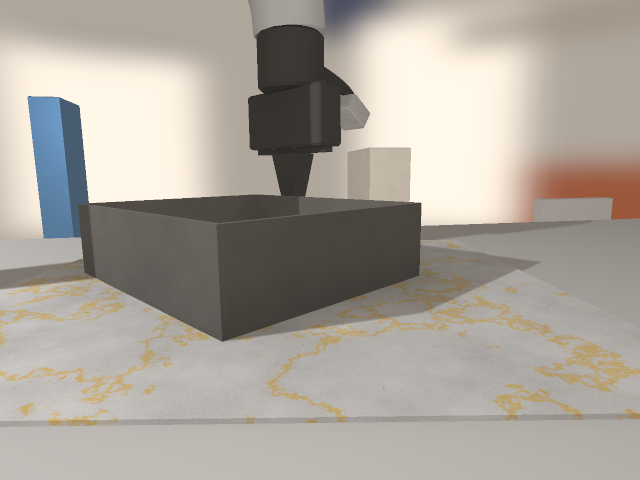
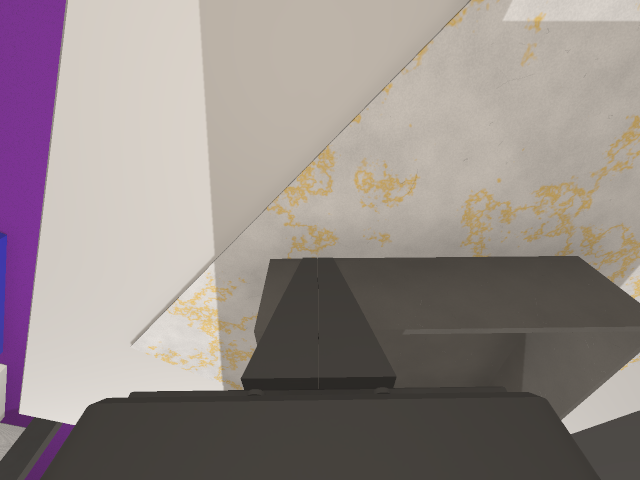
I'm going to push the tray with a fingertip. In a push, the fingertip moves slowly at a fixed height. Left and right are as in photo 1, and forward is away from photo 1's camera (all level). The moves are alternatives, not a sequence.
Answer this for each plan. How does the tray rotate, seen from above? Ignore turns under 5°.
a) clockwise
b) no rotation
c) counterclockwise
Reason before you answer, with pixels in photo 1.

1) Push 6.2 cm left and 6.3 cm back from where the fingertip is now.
Center of mass: (246, 251)
Path: (293, 208) to (226, 214)
Looking along the push, its line passes 7.4 cm right of the center of mass.
Pushing on the right turns it counterclockwise.
Answer: c

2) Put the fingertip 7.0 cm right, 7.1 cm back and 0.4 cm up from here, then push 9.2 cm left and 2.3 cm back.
Center of mass: (246, 251)
Path: (361, 209) to (263, 212)
Looking along the push, its line passes 3.9 cm right of the center of mass.
Pushing on the right turns it counterclockwise.
Answer: c

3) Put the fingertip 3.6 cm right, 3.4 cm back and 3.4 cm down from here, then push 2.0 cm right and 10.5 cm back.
Center of mass: (246, 251)
Path: (326, 243) to (353, 264)
Looking along the push, its line passes 8.5 cm left of the center of mass.
Pushing on the left turns it clockwise.
Answer: a

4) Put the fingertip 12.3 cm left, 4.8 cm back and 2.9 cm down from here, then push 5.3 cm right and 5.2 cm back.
Center of mass: (246, 251)
Path: (171, 241) to (210, 250)
Looking along the push, its line passes 0.2 cm right of the center of mass.
That leaves almost no lever to turn it.
Answer: b

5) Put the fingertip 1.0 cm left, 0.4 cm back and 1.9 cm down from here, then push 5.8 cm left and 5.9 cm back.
Center of mass: (246, 251)
Path: (284, 225) to (221, 233)
Looking along the push, its line passes 7.8 cm right of the center of mass.
Pushing on the right turns it counterclockwise.
Answer: c

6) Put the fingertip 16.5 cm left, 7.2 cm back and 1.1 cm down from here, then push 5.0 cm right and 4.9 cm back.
Center of mass: (246, 251)
Path: (117, 228) to (148, 235)
Looking along the push, its line passes 4.9 cm right of the center of mass.
Pushing on the right turns it counterclockwise.
Answer: c
